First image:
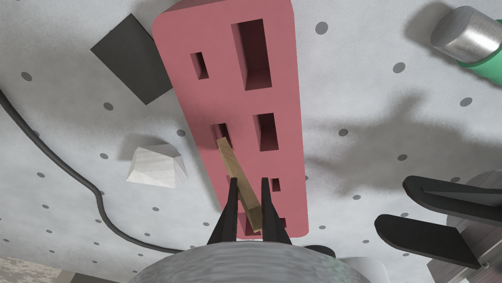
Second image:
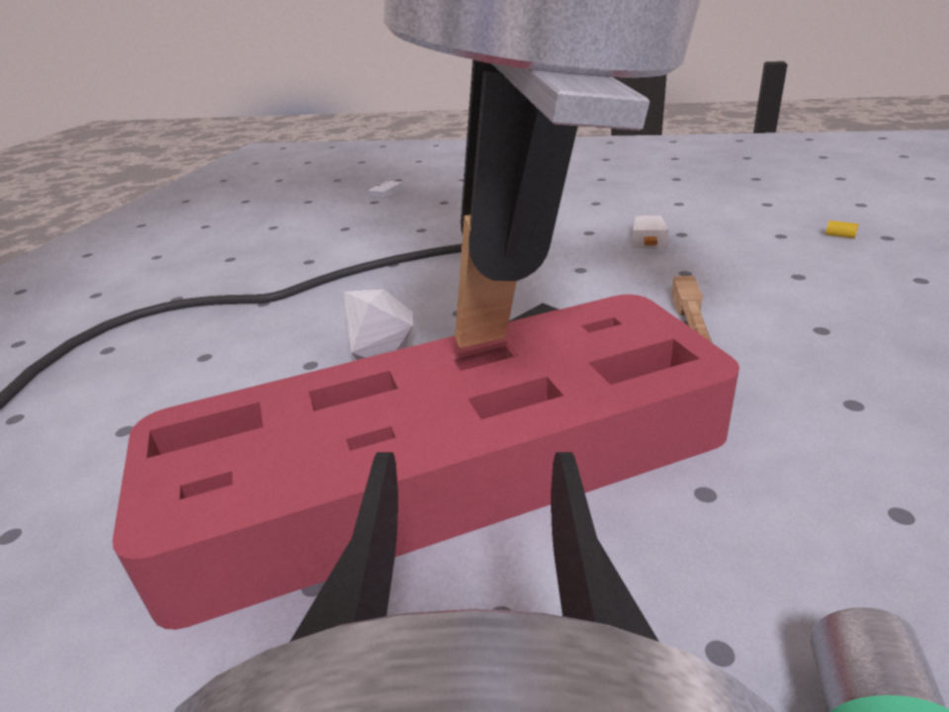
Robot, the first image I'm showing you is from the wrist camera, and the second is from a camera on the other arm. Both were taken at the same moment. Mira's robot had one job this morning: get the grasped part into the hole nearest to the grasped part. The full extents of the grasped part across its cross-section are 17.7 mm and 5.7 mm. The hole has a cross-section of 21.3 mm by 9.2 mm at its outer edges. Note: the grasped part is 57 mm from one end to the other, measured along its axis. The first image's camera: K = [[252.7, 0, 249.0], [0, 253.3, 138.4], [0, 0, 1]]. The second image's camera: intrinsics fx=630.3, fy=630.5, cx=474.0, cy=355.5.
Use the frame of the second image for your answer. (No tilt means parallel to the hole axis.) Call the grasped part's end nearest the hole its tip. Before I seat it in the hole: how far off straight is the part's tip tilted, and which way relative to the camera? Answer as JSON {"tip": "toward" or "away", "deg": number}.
{"tip": "away", "deg": 23}
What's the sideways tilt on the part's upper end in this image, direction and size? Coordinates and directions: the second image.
Right, 7°
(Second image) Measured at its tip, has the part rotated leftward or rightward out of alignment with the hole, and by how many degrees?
Leftward, 7°
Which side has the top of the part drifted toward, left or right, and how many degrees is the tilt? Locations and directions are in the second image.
Right, 7°
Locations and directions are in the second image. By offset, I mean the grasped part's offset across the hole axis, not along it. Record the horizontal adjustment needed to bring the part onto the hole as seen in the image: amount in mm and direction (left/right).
1 mm right
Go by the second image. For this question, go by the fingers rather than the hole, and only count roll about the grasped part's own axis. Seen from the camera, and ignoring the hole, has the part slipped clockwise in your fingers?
No
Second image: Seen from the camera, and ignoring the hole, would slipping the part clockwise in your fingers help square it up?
Yes
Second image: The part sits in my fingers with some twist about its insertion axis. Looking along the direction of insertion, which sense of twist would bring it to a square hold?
Clockwise
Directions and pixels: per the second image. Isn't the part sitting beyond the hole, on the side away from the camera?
No
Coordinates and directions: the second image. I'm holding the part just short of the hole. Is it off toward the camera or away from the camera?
It's off toward the camera.
